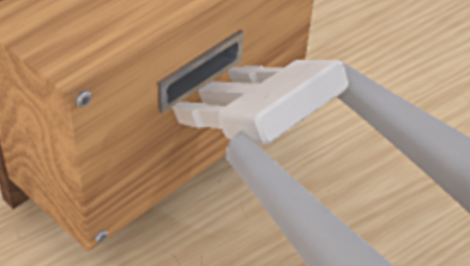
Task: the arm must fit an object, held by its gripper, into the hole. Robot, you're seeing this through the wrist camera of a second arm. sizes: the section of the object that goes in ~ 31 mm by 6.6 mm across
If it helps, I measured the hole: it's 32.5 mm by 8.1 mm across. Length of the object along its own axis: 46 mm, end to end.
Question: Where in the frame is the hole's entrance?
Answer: (203,72)
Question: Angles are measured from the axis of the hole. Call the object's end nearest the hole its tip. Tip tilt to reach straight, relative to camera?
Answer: 26° toward the camera.
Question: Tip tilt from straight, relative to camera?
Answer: 26° away from the camera.
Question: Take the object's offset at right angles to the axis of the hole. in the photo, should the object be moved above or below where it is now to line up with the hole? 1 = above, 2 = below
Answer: 1
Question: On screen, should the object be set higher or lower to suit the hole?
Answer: higher
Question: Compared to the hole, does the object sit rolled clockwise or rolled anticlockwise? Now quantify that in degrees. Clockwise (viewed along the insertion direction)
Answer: Anticlockwise, 1 degree
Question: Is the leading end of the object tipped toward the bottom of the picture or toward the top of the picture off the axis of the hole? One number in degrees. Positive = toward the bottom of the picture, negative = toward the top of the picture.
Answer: 17
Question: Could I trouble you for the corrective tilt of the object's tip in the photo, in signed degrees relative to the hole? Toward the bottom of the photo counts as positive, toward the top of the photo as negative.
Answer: -17°
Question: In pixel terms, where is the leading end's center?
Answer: (207,94)
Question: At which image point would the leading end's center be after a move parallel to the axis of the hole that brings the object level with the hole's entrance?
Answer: (200,90)
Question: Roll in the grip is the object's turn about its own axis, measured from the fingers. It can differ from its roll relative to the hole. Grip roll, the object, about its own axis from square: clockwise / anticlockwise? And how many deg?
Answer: Clockwise, 1 degree
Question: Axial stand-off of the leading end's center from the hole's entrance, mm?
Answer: 3.1 mm
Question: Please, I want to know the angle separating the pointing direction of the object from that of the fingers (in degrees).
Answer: 45 degrees
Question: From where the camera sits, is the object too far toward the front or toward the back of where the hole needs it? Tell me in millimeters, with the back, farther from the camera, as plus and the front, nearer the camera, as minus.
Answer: +5.0 mm
